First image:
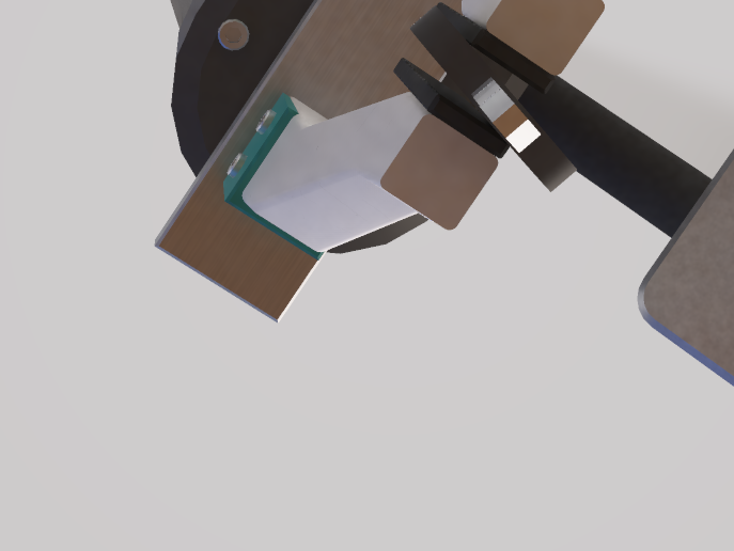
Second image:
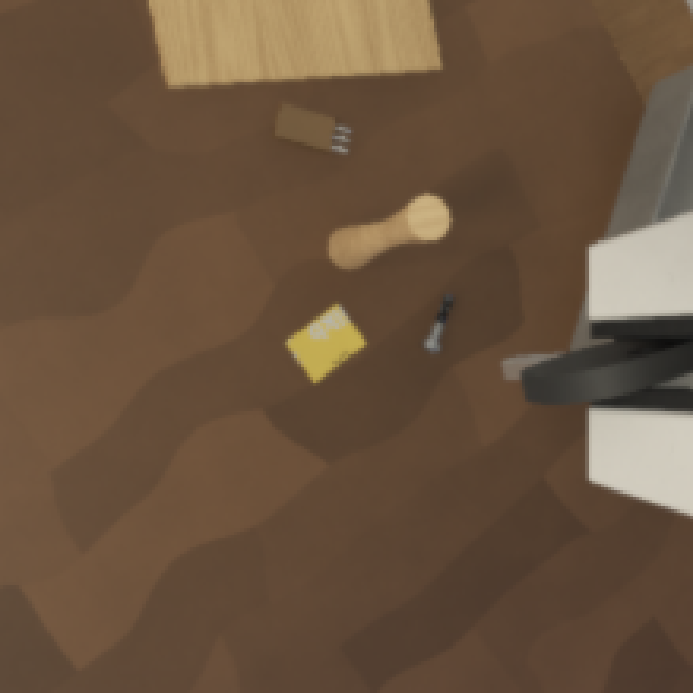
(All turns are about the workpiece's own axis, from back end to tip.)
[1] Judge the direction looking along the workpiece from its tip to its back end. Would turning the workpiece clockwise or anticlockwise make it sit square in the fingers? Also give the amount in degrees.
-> anticlockwise, 15°
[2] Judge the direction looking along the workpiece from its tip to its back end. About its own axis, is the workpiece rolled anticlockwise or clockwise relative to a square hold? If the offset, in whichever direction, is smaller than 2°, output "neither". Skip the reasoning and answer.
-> clockwise
